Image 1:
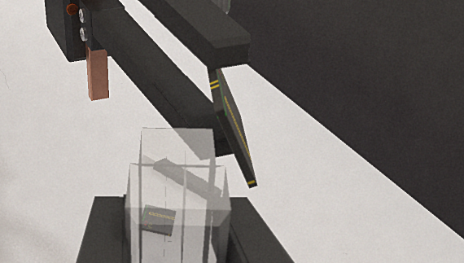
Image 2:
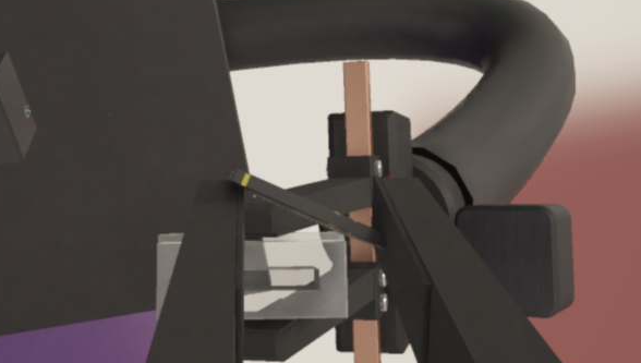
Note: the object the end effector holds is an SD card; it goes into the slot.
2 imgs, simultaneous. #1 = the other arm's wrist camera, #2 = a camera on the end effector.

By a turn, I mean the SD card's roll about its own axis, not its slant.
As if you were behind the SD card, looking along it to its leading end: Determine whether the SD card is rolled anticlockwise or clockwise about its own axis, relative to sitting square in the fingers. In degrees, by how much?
24 degrees clockwise
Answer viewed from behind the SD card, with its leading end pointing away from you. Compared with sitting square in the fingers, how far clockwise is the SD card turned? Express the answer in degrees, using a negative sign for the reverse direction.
24
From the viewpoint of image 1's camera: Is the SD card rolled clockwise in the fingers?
No
